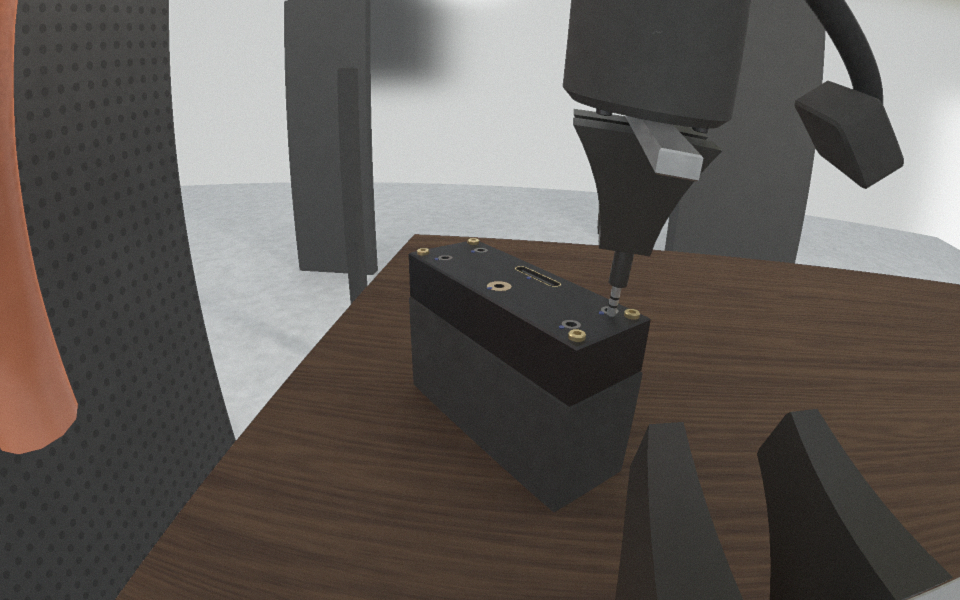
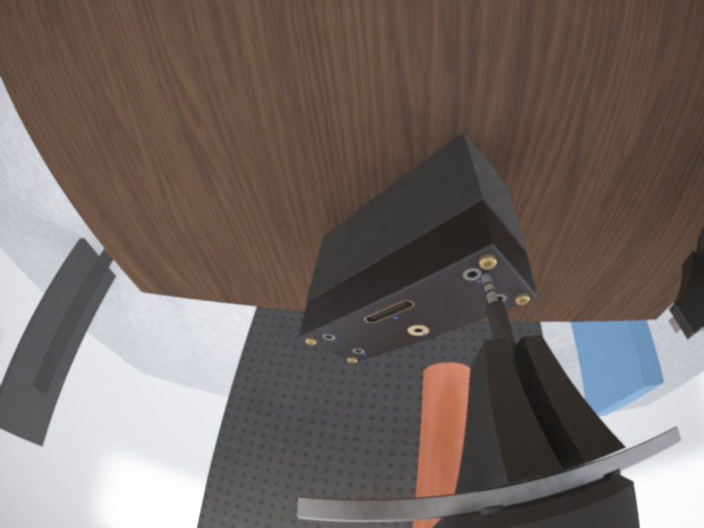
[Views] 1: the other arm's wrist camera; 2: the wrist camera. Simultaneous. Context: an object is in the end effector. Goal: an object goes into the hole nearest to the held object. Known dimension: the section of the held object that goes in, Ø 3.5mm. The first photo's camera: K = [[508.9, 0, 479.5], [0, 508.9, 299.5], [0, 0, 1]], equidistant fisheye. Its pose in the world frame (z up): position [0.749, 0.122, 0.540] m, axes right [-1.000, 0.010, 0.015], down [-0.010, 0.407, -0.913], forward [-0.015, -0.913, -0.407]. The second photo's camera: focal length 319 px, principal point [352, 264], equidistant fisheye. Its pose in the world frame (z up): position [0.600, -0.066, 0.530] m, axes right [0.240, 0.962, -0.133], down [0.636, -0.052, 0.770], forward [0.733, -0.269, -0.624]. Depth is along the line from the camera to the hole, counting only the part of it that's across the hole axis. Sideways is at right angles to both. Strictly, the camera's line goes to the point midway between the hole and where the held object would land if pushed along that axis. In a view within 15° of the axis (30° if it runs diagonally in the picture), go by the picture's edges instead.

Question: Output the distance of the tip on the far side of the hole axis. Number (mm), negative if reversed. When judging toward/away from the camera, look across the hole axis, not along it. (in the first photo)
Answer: -5.0
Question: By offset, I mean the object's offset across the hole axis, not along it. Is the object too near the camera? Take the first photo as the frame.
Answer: Yes
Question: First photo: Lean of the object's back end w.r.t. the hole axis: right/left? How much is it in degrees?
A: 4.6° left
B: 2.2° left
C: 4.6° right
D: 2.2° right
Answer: C
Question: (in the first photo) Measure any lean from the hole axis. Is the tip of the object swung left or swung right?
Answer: It's swung left.
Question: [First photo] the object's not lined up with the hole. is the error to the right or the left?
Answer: to the right
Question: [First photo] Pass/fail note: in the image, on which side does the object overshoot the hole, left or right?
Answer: Right
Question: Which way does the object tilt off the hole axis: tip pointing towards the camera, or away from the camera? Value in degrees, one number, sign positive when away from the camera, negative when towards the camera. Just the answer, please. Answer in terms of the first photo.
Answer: 6.1
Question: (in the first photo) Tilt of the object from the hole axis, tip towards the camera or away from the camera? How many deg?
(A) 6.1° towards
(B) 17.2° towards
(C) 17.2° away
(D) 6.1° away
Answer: D
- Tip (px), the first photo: [610, 315]
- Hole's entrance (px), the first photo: [609, 310]
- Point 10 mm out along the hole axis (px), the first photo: [612, 286]
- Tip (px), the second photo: [485, 275]
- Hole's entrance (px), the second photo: [472, 274]
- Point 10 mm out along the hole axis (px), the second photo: [474, 297]
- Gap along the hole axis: 0.3 mm
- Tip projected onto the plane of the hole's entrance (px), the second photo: [485, 275]
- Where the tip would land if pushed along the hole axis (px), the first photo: [610, 315]
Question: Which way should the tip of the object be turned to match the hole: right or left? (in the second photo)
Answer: Right
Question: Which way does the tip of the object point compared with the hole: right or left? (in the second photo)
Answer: Left
